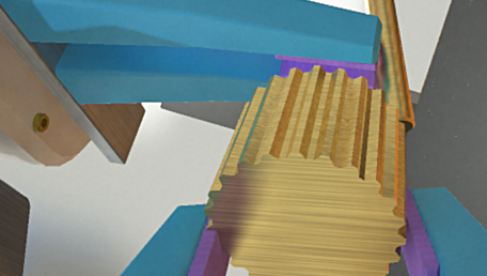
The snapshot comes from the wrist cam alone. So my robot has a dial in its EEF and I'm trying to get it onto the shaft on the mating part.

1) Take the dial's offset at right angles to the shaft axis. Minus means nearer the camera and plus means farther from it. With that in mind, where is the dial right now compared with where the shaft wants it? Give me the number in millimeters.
-19 mm
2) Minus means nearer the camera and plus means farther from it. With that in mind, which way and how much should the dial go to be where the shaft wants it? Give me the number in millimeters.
+19 mm
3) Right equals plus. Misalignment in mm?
-15 mm
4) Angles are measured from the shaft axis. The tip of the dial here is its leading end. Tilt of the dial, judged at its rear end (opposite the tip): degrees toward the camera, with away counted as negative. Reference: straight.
25°
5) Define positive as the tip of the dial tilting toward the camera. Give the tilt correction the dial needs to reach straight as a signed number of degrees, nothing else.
25
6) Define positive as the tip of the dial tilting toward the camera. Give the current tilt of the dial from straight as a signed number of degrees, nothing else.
-25
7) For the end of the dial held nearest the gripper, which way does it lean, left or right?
left
